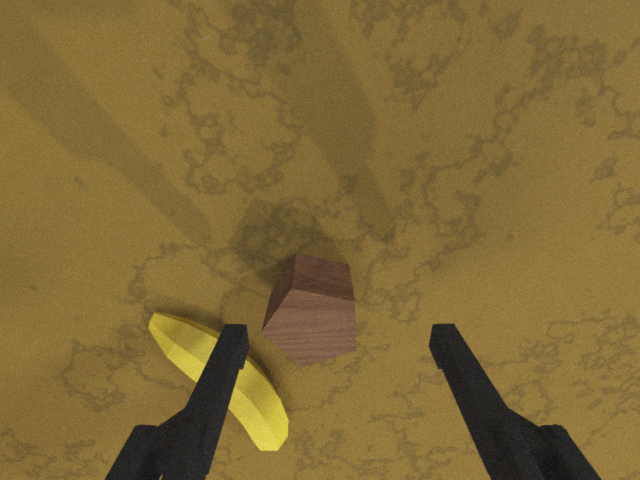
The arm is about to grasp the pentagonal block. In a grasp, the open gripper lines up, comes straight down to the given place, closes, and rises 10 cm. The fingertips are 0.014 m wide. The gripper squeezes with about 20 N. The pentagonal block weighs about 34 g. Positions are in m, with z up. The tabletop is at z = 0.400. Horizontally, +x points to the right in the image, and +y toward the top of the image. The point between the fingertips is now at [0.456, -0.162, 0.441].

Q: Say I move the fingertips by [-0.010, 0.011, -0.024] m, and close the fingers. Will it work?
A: Yes

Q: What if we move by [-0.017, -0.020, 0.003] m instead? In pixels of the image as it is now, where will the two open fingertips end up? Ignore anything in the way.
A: [216, 369] and [392, 369]

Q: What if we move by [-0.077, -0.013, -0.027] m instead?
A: [126, 320] and [278, 320]
